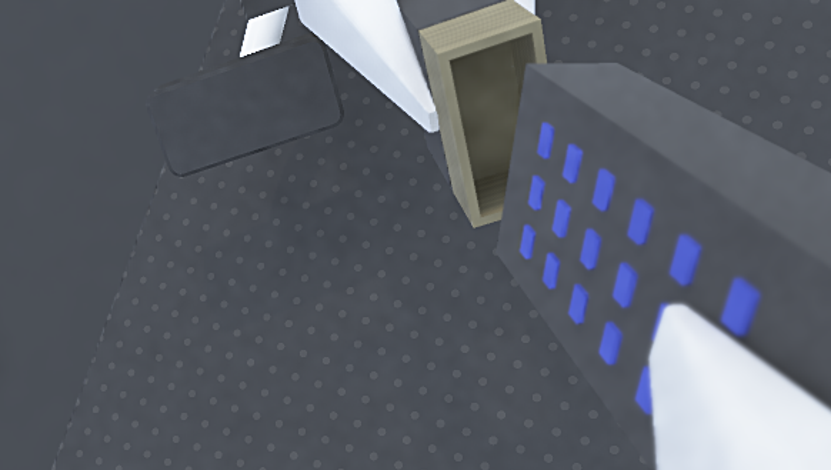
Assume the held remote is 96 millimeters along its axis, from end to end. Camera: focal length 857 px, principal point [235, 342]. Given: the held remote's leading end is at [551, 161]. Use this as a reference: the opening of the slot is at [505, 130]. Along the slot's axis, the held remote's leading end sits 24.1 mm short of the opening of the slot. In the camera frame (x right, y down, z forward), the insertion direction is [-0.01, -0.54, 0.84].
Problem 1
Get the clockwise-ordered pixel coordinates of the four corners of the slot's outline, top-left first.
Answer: [449, 60], [532, 32], [556, 194], [480, 217]
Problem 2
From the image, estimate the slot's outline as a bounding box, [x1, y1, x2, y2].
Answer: [449, 32, 556, 217]
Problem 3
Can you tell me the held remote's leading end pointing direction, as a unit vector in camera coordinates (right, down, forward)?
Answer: [-0.03, -0.50, 0.87]
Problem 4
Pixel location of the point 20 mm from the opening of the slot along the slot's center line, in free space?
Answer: [533, 164]
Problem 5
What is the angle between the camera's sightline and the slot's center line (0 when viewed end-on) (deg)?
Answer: 25°
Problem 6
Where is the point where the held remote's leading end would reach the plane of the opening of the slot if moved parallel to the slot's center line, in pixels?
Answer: [514, 120]
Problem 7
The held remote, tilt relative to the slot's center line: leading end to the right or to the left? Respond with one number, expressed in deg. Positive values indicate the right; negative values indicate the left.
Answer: -1
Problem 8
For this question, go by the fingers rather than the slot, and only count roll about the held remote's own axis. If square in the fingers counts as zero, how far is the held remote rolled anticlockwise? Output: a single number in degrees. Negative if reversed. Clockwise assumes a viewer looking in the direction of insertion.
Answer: 0
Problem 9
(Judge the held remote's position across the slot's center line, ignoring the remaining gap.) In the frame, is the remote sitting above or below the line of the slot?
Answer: Above
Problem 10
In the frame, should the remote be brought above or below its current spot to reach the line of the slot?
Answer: Below
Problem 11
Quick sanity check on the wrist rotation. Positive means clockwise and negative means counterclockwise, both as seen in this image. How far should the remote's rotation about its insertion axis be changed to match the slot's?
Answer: -19°
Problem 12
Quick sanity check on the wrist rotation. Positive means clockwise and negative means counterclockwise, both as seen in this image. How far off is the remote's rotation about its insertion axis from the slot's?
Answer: 19°
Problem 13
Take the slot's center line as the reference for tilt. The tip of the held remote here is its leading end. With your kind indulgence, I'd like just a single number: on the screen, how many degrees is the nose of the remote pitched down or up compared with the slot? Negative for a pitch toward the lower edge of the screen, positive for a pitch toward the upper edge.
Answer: -3°
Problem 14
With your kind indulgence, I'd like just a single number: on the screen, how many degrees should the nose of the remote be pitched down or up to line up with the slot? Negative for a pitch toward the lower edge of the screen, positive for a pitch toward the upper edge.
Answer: +3°
